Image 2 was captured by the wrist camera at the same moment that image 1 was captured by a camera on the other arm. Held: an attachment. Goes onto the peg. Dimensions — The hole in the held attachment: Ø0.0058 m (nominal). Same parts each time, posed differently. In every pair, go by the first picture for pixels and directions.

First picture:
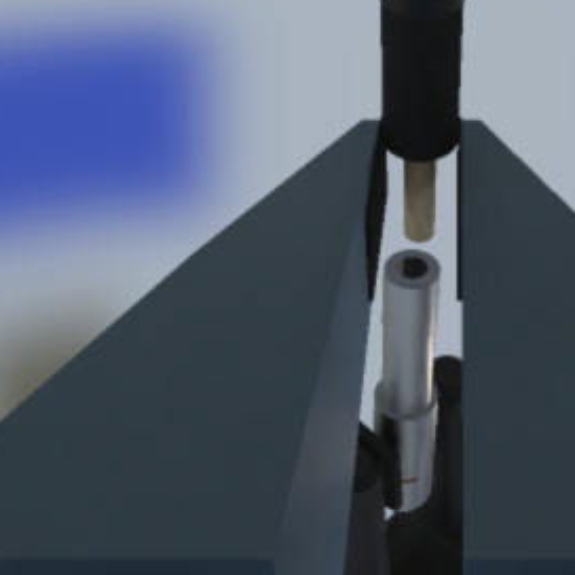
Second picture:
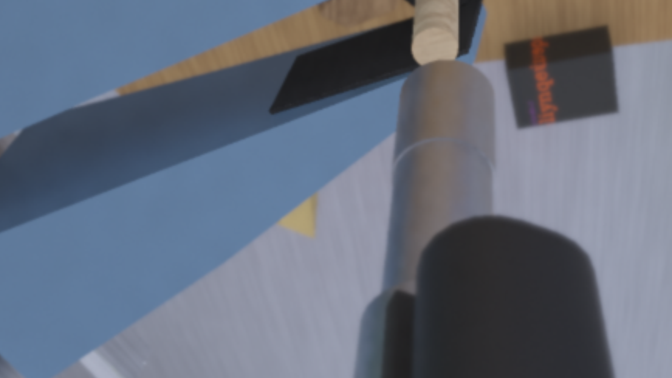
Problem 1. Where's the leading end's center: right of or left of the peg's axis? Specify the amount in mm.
1 mm left
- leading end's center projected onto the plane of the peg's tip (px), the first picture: (412, 227)

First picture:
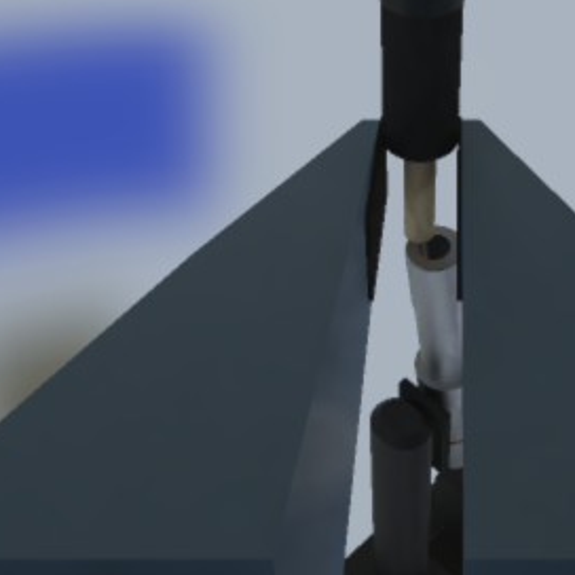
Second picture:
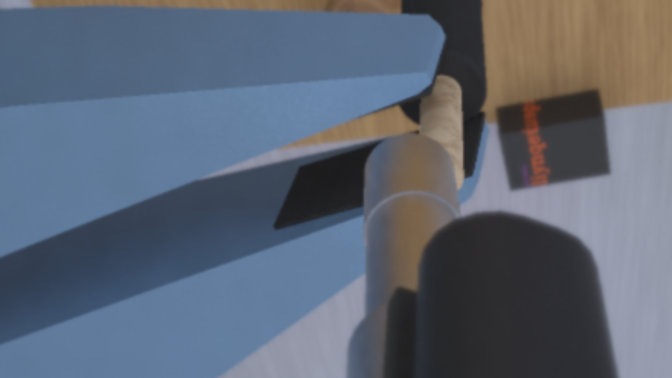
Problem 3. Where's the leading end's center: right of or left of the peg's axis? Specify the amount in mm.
3 mm right
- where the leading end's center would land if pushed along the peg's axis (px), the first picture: (434, 243)
